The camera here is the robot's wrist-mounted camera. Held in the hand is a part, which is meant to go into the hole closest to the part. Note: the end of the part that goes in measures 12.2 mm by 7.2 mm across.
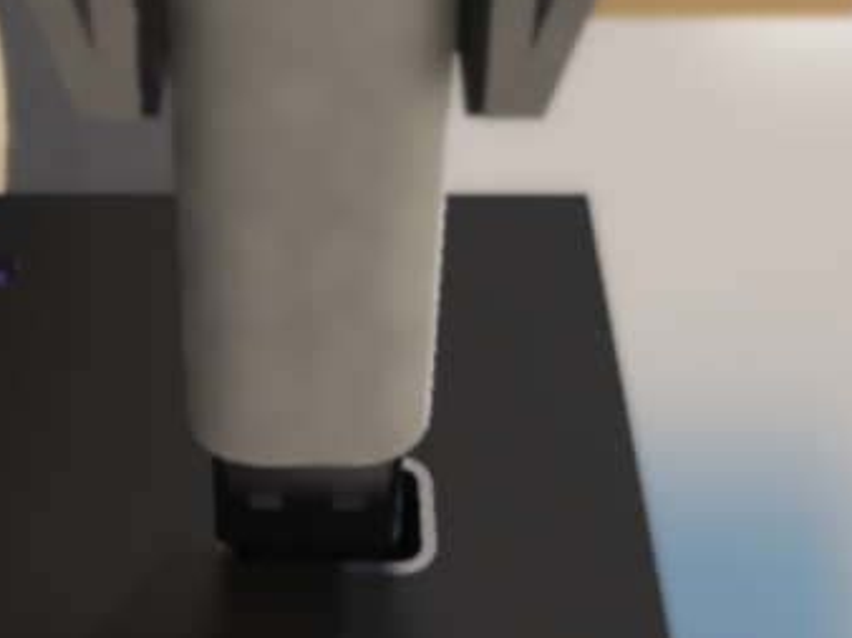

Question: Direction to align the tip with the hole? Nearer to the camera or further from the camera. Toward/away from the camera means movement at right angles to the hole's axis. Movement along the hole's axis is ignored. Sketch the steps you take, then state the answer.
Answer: Tip at (306, 502), hole at (326, 513)
Gap along the axis ≈ 2.3 mm
Pushed straight in, it lands at (306, 524)
Its miss has a component of 10.5 px nearer to the camera
Scale that way ≈ 12.0 px/mm
Offset = 10.5 / 12.0 = 0.9 mm
=> further
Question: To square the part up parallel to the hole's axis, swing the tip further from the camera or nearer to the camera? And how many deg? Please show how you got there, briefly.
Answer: If it were straight, the part would be seen about 39° from end-on
It's seen about 37° from end-on
Its back end leans 39 - 37 = 2° nearer to the camera, so its tip points further from the camera
=> nearer, 2°
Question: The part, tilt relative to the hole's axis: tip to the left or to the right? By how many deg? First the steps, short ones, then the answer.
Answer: Tip at (306, 502)
30 mm back along its center line: (310, 176)
If it were straight, that would be at (305, 162)
The difference has a component of 4.5 px to the right
At about 17.27 px/mm, that's 4.5 / 17.27 = 0.3 mm
Its back end leans asin(0.3 / 30) = 1° that way, so its tip points to the left
=> left, 1°
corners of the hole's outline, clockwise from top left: (234, 467), (418, 467), (424, 562), (230, 562)
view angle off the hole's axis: 39°
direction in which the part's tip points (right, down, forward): [-0.01, 0.81, 0.59]
